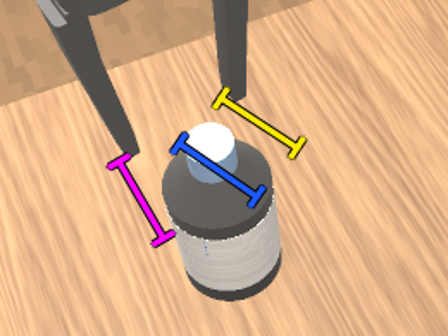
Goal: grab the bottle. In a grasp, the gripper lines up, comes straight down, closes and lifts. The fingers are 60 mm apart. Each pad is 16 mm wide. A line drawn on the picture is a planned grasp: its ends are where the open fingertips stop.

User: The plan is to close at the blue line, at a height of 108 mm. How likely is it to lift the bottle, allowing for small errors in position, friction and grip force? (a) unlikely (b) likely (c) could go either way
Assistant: b
